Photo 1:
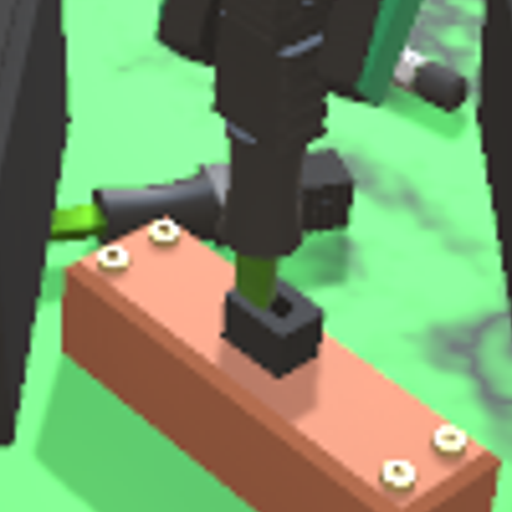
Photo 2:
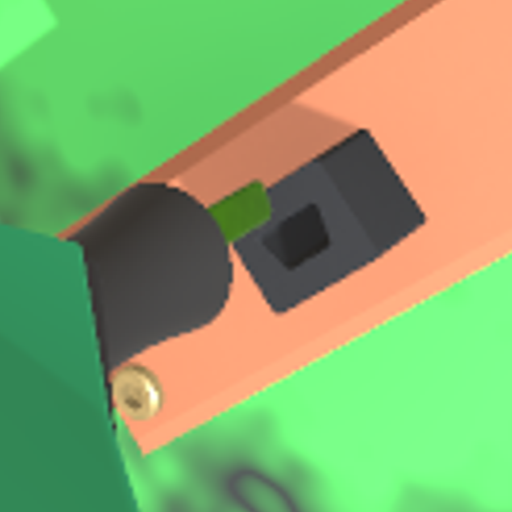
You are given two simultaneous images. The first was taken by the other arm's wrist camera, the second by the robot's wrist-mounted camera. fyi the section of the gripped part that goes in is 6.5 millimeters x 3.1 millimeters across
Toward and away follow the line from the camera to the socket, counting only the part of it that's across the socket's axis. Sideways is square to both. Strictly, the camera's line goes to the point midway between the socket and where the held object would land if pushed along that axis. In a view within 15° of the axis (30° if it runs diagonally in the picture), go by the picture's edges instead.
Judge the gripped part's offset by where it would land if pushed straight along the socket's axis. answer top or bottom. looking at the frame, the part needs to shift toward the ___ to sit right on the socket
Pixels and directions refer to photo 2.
bottom
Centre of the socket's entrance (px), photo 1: (274, 302)
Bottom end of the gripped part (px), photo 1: (256, 298)
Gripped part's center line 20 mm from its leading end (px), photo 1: (264, 182)
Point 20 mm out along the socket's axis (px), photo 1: (286, 187)
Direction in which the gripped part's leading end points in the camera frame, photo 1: [-0.06, 0.83, 0.56]
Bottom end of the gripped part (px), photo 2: (248, 207)
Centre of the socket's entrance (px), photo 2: (296, 238)
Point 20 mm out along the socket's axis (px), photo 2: (155, 336)
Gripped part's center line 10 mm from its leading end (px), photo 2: (177, 249)
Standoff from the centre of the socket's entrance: 3 mm
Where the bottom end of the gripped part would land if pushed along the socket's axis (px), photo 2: (266, 195)
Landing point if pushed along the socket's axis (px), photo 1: (254, 314)
